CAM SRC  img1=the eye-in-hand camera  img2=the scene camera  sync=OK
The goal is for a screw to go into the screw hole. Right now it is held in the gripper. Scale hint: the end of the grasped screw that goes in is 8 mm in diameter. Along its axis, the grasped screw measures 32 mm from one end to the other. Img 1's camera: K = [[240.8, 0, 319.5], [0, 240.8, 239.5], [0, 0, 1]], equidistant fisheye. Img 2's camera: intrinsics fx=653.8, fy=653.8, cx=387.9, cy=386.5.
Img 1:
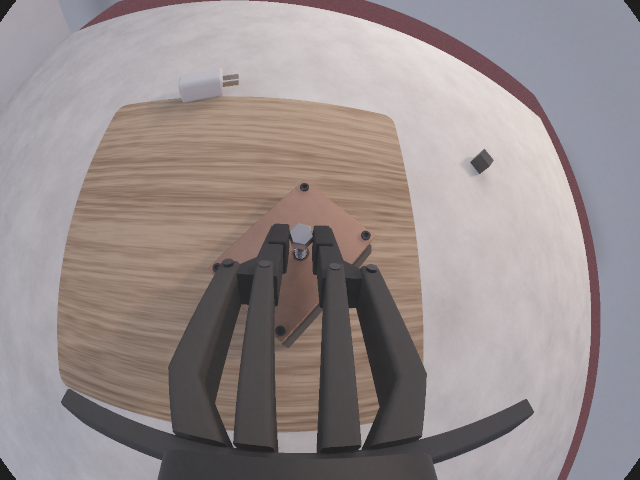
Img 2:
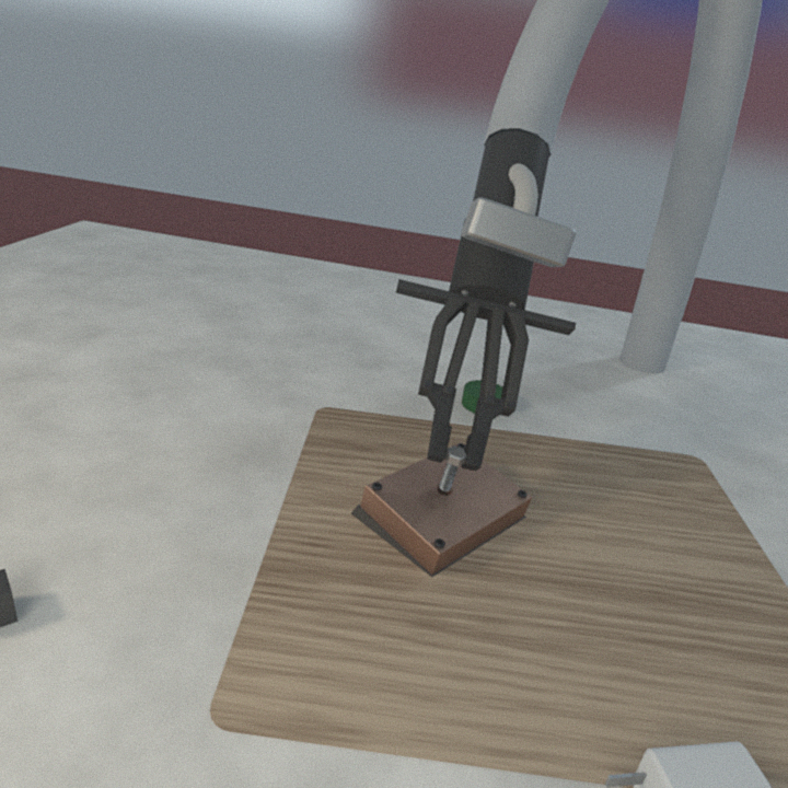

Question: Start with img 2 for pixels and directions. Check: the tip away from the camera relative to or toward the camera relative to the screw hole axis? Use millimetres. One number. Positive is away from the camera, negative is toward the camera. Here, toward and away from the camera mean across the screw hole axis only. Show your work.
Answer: Img 2: tip at (444, 487), screw hole at (444, 489)
Img 1: tip at (300, 253), screw hole at (300, 252)
Let g be the gap along the axis, d the offset away from img 2's camera, and s the offset to the right in img 2
s ≈ -0.3 mm
In img 2 it looks 1.3 mm out along the axis: 0.77 g + 0.63 d = 1.3
In img 1 it looks -0.4 mm out along the axis: 0.33 g - 0.93 d + 0.16 s = -0.4
Solving: g = 1.1 mm, d = 0.8 mm
Final answer: 0.8

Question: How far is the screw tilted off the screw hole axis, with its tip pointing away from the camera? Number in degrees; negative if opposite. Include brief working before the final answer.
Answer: If it were straight, the screw would be seen about 51° from end-on
It's seen about 51° from end-on
Its rear end leans 51 - 51 = 0°
Final answer: 0
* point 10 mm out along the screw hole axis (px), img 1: (300, 247)
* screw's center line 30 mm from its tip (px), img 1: (301, 235)
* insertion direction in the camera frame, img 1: [-0.09, 0.38, 0.92]
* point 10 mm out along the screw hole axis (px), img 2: (448, 478)
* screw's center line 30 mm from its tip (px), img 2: (456, 453)
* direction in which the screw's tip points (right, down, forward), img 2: [-0.21, 0.82, 0.53]
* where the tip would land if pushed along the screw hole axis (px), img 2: (444, 488)
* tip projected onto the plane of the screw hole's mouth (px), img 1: (300, 253)
